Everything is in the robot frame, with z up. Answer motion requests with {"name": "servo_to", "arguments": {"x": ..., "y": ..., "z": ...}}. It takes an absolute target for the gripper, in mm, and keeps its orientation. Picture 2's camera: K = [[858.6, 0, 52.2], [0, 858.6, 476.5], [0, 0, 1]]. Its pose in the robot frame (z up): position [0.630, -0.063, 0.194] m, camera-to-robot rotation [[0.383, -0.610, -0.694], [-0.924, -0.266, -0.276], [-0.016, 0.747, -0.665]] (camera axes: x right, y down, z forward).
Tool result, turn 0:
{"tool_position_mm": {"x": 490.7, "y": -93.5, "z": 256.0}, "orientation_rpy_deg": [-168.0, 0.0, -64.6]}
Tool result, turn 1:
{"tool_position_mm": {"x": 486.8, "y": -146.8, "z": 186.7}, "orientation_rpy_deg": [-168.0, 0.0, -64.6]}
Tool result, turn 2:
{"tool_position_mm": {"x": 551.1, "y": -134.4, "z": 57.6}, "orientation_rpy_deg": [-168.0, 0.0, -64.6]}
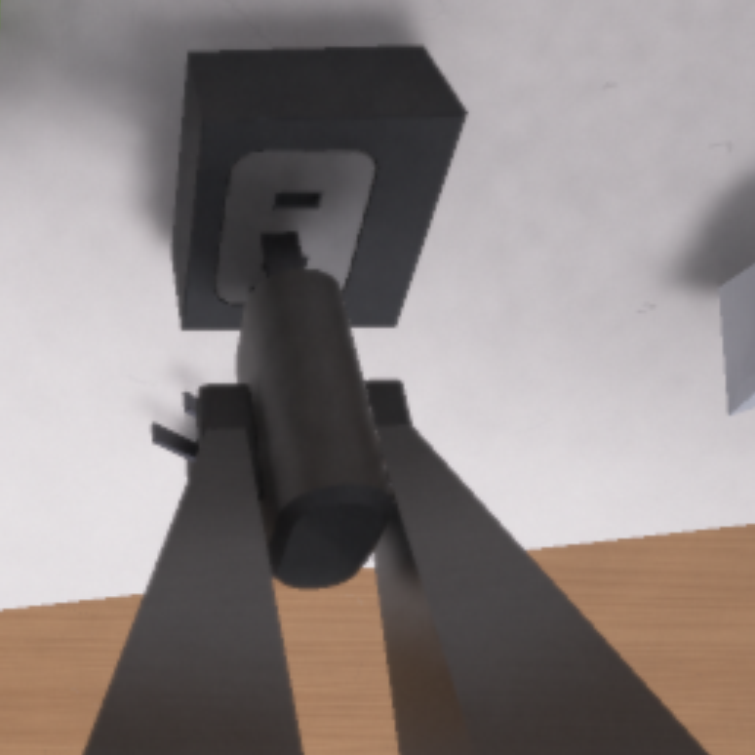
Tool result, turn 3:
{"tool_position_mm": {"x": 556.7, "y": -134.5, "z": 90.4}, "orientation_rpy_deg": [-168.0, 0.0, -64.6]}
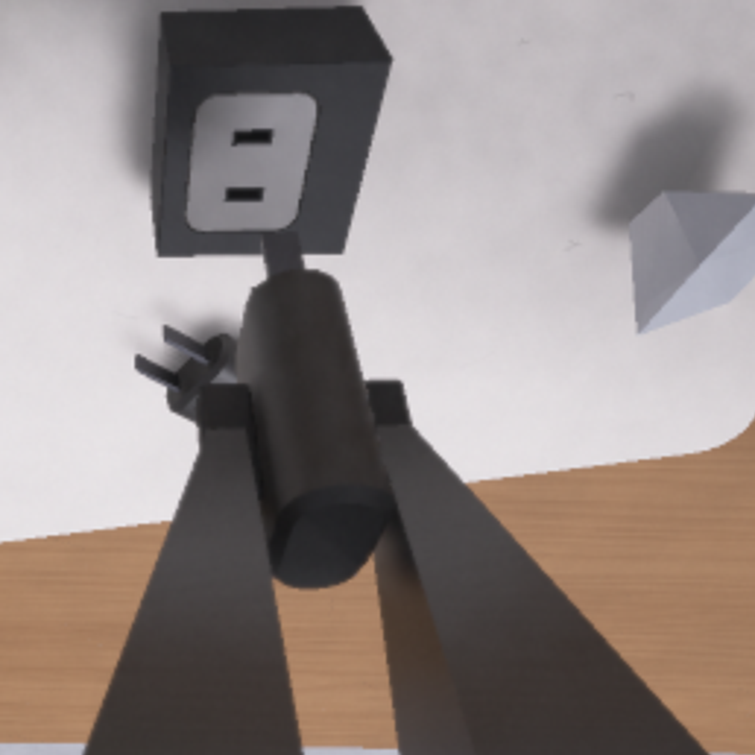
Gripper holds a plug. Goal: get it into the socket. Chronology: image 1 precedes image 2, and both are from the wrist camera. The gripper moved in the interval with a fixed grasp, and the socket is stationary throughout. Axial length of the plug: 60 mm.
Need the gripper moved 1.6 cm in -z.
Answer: {"name": "servo_to", "arguments": {"x": 556.7, "y": -134.5, "z": 74.4}}

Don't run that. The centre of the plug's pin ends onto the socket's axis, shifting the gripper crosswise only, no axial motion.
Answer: {"name": "servo_to", "arguments": {"x": 556.9, "y": -134.7, "z": 90.4}}

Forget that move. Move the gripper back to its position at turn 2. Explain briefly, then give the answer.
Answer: Now at {"x": 556.7, "y": -134.5, "z": 90.4}
Move by {"x": -5.6, "y": 0.1, "z": -32.8}
x: 556.7 - 5.6 = 551.1
y: -134.5 + 0.1 = -134.4
z: 90.4 - 32.8 = 57.6
Final answer: {"name": "servo_to", "arguments": {"x": 551.1, "y": -134.4, "z": 57.6}}
